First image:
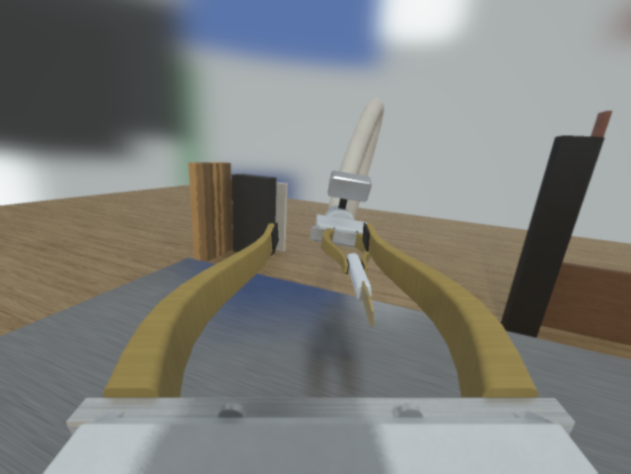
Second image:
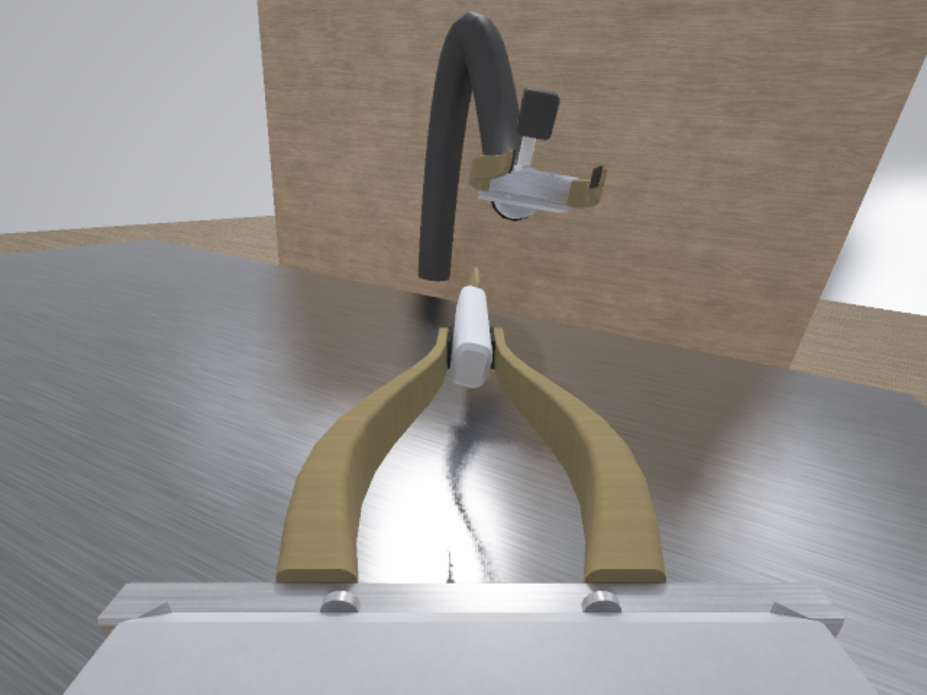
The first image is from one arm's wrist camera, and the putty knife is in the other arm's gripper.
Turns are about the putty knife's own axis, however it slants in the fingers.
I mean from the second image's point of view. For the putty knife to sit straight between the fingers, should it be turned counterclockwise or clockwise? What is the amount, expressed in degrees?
16 degrees counterclockwise
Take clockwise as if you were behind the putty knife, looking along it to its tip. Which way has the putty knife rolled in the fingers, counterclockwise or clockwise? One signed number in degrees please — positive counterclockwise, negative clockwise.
-16
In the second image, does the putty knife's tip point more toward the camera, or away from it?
Away
